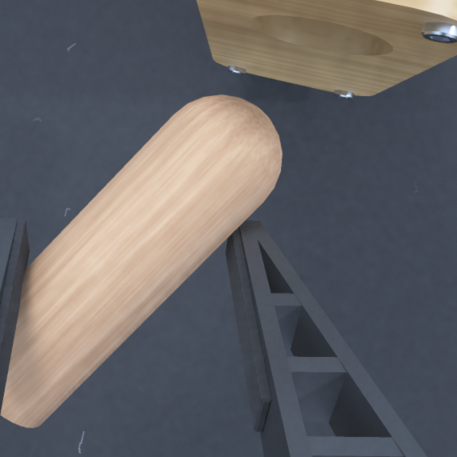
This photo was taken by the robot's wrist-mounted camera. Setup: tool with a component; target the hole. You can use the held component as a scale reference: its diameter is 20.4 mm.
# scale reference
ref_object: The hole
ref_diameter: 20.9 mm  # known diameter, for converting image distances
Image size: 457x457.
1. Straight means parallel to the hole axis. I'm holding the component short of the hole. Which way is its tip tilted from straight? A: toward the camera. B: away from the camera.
B
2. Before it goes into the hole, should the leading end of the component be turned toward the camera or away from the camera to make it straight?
toward
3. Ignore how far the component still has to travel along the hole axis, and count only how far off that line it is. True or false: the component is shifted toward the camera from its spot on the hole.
False
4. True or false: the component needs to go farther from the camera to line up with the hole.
False
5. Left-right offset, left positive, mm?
5.2 mm
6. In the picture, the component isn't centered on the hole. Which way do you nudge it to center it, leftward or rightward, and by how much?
Rightward, 5.2 mm
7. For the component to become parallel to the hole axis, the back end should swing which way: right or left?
right
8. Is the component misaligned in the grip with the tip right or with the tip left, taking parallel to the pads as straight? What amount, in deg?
43° right
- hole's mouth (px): [319, 36]
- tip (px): [262, 113]
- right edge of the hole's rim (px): [391, 51]
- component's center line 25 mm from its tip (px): [154, 223]
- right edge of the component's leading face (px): [271, 122]
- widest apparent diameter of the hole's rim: 146 px
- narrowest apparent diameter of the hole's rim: 29 px
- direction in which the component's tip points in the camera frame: [0.69, -0.71, -0.11]
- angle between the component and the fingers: 67°
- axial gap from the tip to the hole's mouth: 12.1 mm
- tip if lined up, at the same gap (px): [296, 117]
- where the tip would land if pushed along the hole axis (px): [282, 38]
